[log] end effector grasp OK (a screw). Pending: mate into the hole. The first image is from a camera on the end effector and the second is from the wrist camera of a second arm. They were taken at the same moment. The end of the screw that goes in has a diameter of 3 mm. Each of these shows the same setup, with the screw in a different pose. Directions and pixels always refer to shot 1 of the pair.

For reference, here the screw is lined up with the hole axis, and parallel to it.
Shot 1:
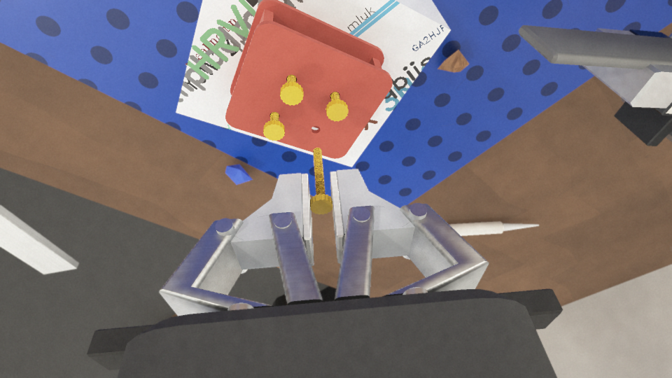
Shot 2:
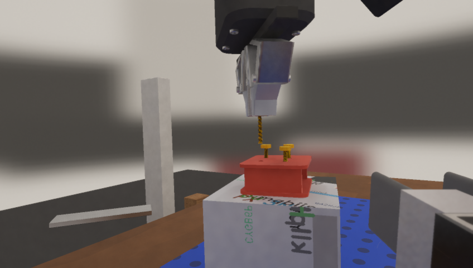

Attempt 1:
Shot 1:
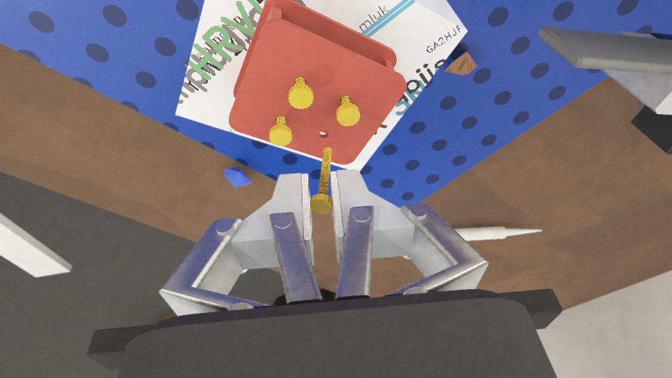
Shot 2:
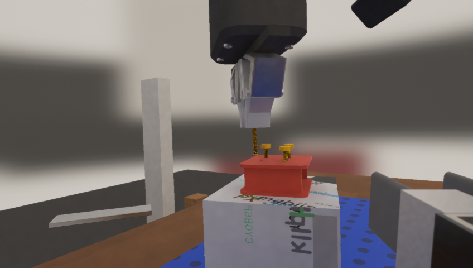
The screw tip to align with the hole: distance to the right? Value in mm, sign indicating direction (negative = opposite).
-0.9
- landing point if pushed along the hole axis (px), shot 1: (327, 142)
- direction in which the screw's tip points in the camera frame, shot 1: [0.06, -0.74, 0.67]

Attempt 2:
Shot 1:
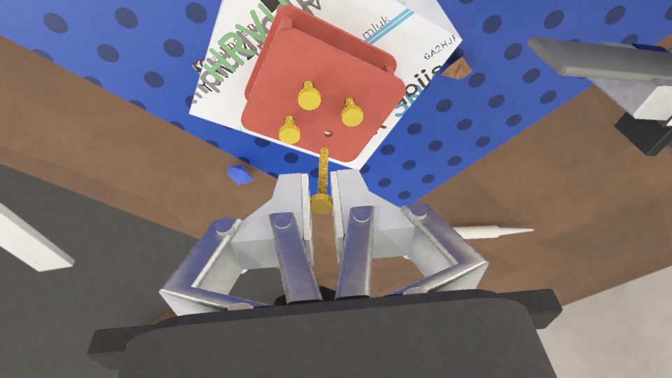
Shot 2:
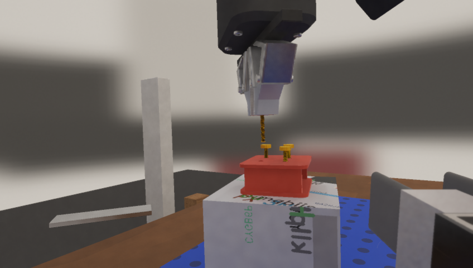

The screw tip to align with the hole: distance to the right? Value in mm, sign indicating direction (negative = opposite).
2.1

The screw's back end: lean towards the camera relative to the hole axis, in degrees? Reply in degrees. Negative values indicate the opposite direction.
1
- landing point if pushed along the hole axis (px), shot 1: (322, 129)
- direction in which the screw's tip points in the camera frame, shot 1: [0.01, -0.73, 0.68]

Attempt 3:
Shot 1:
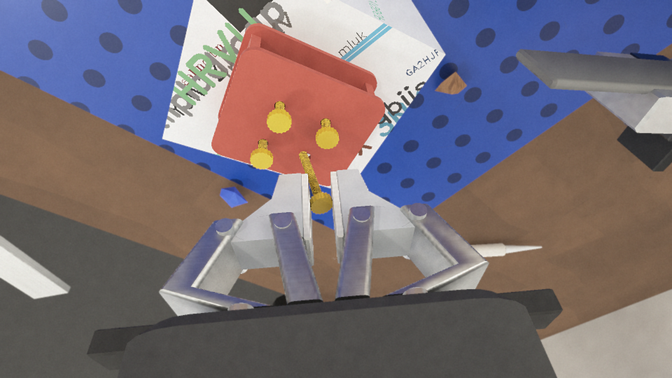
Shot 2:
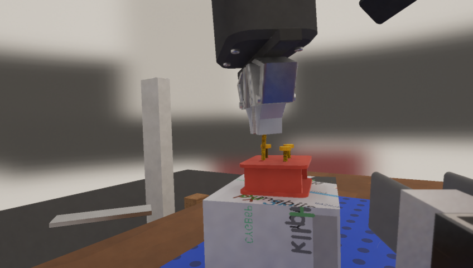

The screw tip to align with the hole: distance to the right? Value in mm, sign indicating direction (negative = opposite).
1.1

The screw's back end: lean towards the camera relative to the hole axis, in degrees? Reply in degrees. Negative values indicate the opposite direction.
1
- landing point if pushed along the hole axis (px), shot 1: (302, 153)
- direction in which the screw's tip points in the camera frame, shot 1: [-0.29, -0.67, 0.68]

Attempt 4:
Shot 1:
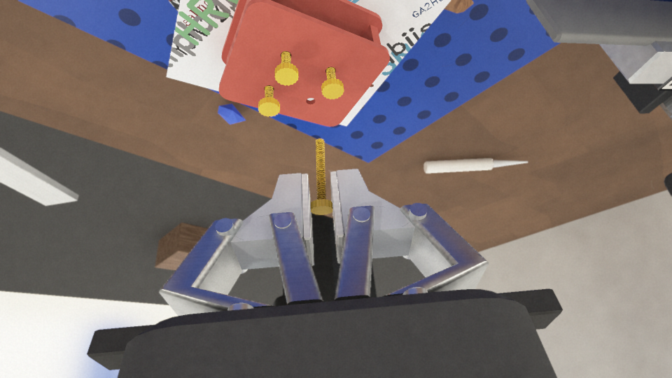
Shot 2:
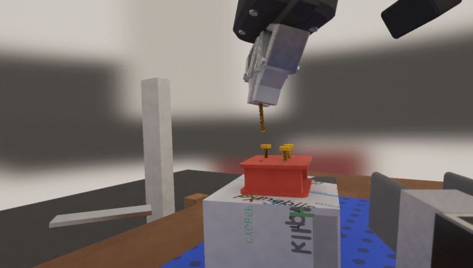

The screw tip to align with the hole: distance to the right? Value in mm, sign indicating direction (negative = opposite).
-2.1

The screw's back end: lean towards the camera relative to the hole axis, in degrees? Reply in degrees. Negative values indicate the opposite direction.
-3
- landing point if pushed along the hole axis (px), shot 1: (316, 98)
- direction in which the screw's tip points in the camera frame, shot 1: [-0.04, -0.90, 0.44]

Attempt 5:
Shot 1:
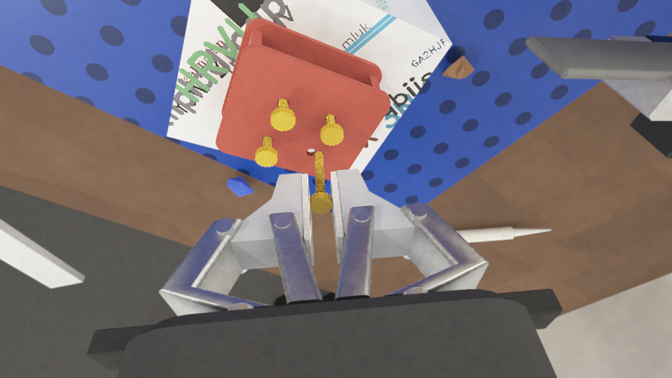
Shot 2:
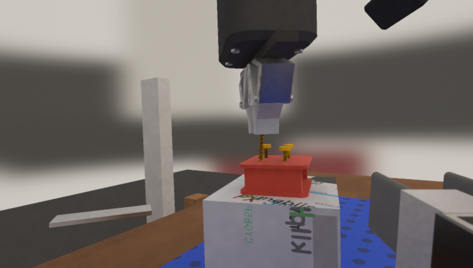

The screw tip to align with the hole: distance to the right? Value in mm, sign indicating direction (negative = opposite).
-2.5

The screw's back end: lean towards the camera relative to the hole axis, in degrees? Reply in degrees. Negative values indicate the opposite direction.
6
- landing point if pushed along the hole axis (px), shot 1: (318, 153)
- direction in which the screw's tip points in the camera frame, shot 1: [-0.06, -0.67, 0.74]
